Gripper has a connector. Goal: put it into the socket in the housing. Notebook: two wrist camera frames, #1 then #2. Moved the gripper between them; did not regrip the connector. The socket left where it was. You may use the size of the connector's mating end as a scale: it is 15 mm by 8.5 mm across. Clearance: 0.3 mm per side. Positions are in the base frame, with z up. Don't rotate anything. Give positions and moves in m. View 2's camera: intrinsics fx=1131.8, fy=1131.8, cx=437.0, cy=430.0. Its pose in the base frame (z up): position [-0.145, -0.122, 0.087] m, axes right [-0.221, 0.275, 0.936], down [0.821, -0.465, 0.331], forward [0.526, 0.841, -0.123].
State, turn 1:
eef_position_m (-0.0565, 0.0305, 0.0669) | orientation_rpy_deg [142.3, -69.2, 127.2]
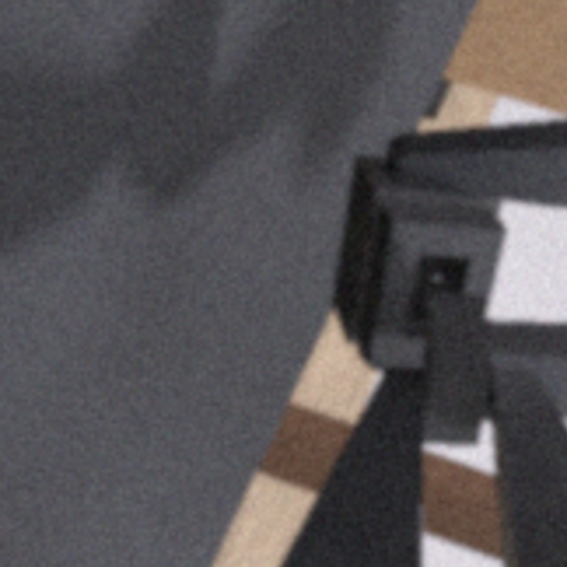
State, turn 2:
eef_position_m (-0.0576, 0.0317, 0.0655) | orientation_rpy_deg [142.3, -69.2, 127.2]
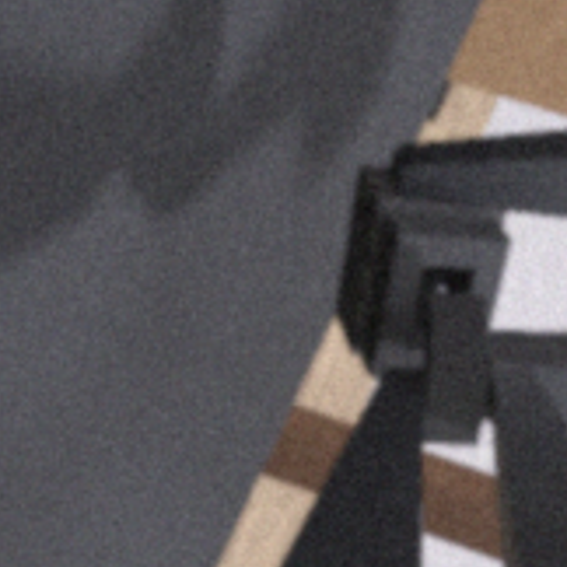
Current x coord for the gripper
-0.0576 m
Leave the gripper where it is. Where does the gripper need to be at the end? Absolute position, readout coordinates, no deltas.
(-0.0576, 0.0317, 0.0655)
